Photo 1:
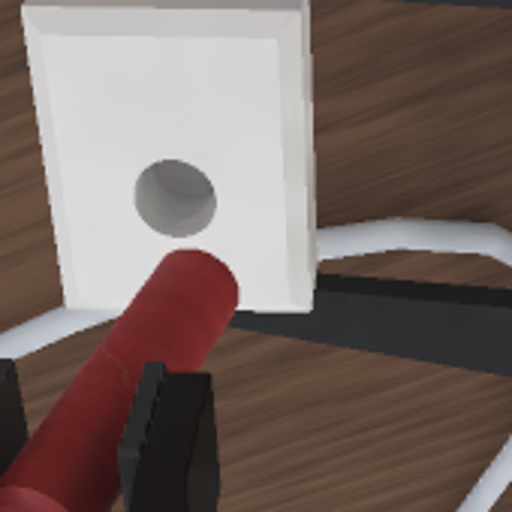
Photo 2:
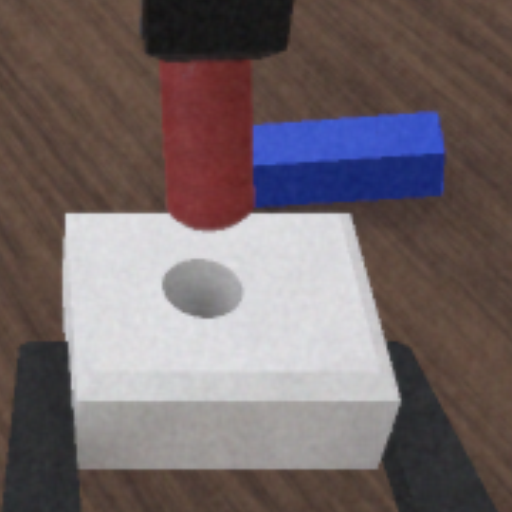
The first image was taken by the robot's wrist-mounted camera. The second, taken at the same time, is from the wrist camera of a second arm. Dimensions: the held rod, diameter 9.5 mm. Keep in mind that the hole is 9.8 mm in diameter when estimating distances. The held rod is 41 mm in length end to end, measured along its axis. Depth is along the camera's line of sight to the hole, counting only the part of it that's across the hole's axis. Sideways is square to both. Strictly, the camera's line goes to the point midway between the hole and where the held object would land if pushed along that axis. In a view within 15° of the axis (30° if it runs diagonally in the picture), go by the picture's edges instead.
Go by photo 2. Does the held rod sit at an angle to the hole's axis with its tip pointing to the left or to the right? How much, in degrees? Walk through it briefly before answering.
Tip at (210, 214)
10 mm back along its center line: (207, 133)
If it were straight, that would be at (221, 146)
The difference has a component of 16.1 px to the left
At about 9.57 px/mm, that's 16.1 / 9.57 = 1.7 mm
Its rear end leans asin(1.7 / 10) = 10° that way, so its tip points to the right
Final answer: 10° right
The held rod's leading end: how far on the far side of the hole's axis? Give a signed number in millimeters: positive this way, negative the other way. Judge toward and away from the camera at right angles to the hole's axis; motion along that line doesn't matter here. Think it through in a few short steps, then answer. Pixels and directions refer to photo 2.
Photo 2: tip at (210, 214), hole at (202, 288)
Photo 1: tip at (202, 280), hole at (175, 199)
Let g be the gap along the axis, d the offset away from photo 2's camera, and s the offset to the right in photo 2
s ≈ -0.5 mm
In photo 2 it looks 8.1 mm out along the axis: 0.69 g + 0.73 d = 8.1
In photo 1 it looks 5.7 mm across the axis (right is positive): -0.98 d - 0.19 s = 5.7
Solving: g = 17.8 mm, d = -5.7 mm
Final answer: -5.7
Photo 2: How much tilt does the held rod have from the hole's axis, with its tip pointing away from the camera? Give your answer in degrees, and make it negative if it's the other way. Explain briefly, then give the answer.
If it were straight, the held rod would be seen about 46° from end-on
It's seen about 59° from end-on
Its rear end leans 59 - 46 = 13° further from the camera, so its tip points nearer to the camera
Final answer: -13
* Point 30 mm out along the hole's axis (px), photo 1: (129, 317)
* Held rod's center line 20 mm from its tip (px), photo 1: (128, 389)
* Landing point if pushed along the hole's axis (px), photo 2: (193, 321)
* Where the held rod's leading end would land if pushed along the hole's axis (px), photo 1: (222, 214)
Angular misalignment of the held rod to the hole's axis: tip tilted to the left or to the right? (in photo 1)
Right
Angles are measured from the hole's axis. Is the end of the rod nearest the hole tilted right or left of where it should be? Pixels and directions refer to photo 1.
right
